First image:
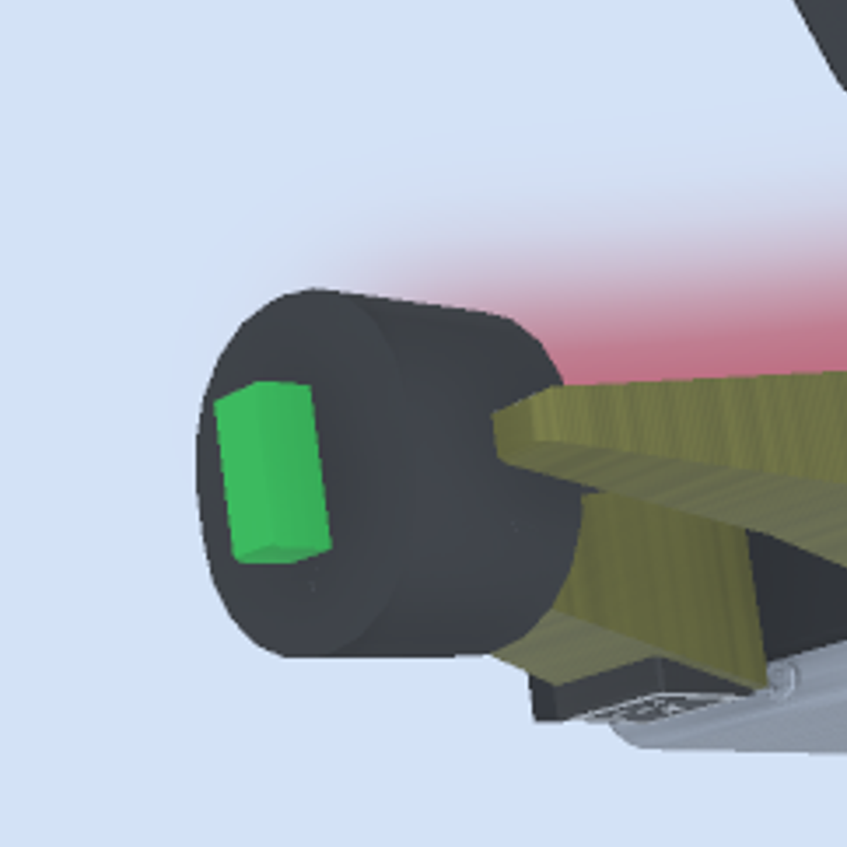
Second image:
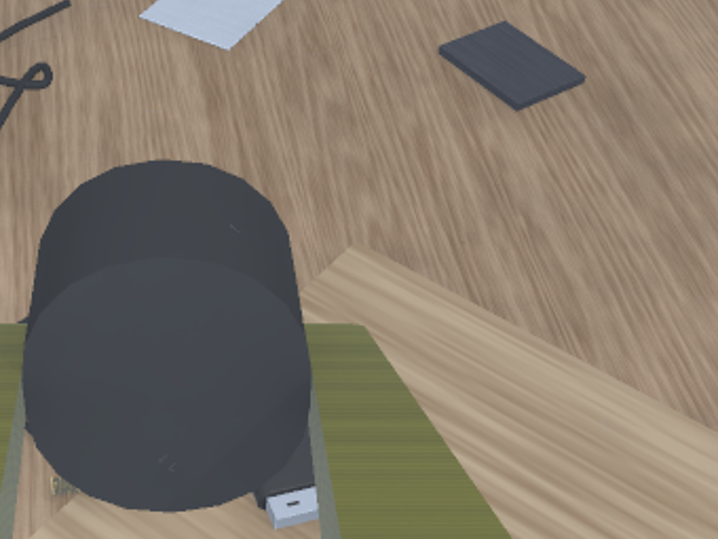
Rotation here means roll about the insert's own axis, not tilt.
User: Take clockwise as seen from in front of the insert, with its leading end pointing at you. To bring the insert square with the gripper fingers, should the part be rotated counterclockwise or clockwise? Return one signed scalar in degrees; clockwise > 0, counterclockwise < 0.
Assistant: -2

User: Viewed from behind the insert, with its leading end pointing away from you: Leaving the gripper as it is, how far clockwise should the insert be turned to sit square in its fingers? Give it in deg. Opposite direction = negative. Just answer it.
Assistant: 2

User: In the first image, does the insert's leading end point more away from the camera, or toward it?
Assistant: toward
